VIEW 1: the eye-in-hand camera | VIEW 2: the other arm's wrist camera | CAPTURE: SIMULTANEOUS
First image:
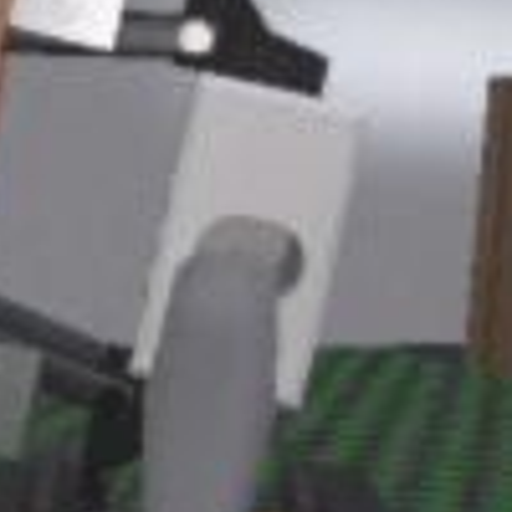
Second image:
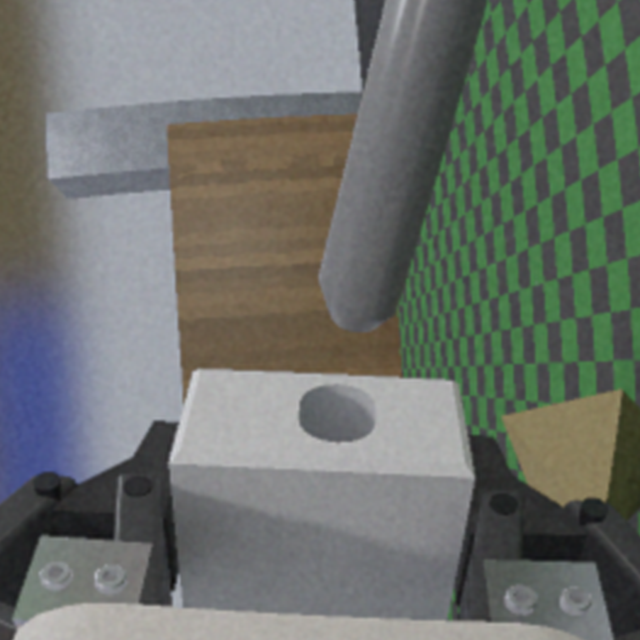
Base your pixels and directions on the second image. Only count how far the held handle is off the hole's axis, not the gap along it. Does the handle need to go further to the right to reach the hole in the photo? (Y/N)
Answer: N

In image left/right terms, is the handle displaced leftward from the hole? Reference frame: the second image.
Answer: No

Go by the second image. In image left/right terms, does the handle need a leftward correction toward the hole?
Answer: Yes

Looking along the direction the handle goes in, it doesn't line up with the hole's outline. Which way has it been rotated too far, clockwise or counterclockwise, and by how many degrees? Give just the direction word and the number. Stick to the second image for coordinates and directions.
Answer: counterclockwise 14

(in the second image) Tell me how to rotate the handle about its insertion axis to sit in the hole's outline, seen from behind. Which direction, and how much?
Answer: Clockwise, 14 degrees

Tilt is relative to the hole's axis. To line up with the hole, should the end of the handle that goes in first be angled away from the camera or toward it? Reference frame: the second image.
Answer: toward

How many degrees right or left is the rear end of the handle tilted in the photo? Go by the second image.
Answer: 11° right.

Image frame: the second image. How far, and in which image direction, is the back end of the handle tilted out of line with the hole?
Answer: 11° to the right

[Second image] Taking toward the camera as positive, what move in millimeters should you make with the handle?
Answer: -3.8 mm

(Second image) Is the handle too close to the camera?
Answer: Yes.
